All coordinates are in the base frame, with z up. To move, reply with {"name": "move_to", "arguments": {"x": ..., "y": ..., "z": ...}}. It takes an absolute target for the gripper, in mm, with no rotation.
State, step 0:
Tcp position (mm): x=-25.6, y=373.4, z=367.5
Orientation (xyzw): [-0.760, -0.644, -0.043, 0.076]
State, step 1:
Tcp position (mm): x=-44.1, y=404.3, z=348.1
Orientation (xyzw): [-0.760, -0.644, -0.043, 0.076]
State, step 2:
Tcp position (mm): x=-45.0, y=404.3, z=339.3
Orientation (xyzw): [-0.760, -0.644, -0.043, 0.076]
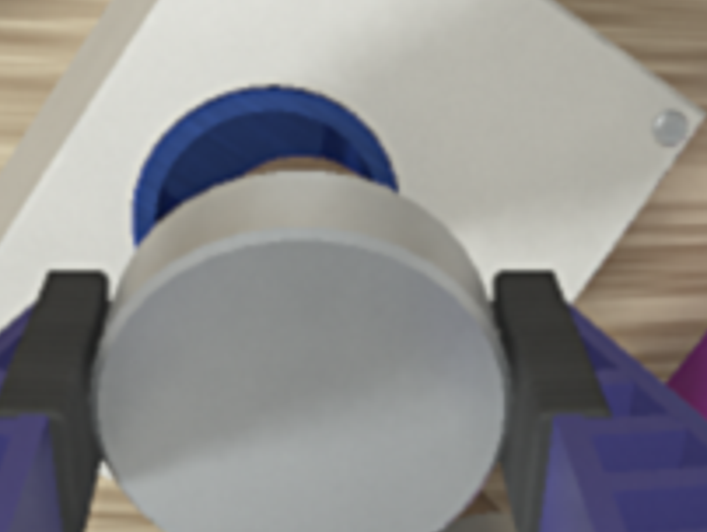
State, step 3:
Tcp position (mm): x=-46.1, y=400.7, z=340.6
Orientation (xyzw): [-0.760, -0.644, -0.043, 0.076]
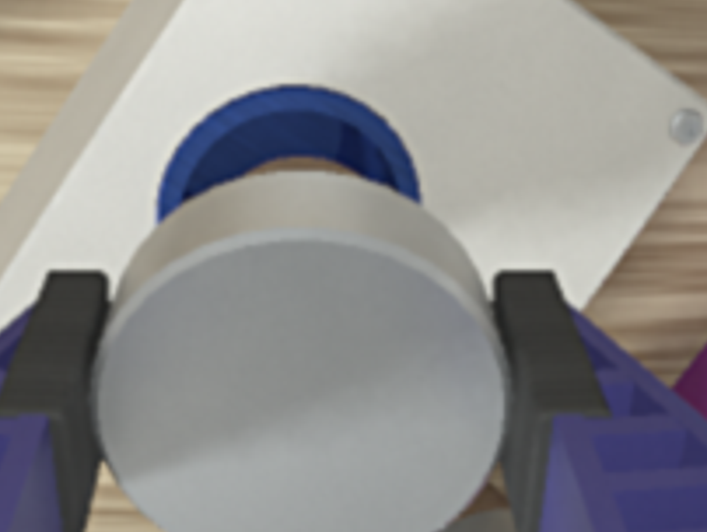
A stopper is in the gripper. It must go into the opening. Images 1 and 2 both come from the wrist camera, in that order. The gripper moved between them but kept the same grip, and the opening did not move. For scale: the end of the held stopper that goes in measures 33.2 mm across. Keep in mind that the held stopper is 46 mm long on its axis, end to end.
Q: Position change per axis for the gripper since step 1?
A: x=-2.0, y=-3.6, z=-7.5
